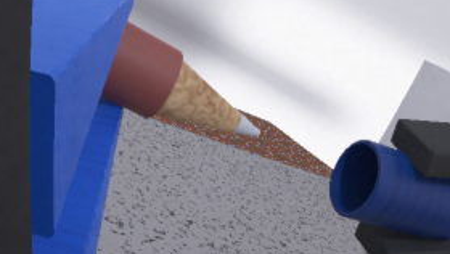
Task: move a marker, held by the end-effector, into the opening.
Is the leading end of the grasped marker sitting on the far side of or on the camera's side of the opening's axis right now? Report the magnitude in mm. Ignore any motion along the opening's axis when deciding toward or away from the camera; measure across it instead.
0.8 mm to the camera's side
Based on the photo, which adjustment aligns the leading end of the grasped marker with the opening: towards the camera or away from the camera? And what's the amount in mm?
0.8 mm away
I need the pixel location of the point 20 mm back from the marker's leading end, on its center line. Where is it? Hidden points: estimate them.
(181, 94)
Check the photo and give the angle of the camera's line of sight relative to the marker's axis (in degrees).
63
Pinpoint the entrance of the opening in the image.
(353, 177)
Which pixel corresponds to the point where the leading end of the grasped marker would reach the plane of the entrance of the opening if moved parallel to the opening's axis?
(359, 168)
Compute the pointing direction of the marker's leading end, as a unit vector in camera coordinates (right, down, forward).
[0.79, 0.49, 0.37]
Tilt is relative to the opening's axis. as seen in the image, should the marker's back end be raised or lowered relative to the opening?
it should be lowered.
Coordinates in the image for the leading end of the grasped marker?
(258, 134)
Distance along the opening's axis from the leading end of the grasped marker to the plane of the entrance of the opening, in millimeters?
29.4 mm
